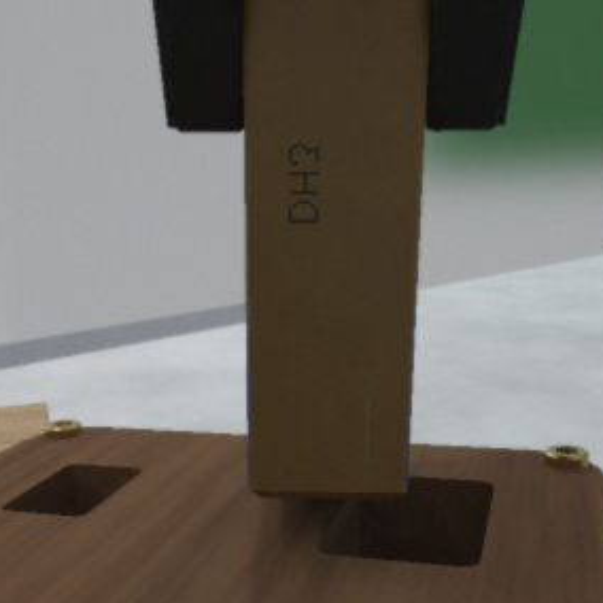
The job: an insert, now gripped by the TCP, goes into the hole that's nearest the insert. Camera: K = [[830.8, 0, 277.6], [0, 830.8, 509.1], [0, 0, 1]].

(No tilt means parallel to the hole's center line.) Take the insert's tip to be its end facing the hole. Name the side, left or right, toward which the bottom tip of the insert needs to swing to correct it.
right
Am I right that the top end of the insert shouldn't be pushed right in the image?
Yes
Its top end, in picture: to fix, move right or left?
left
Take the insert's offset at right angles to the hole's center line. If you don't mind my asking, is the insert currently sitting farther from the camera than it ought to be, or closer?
farther
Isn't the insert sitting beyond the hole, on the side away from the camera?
Yes
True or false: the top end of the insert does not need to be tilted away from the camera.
True
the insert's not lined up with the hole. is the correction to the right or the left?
to the right
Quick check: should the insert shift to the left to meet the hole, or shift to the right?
It should shift to the right.
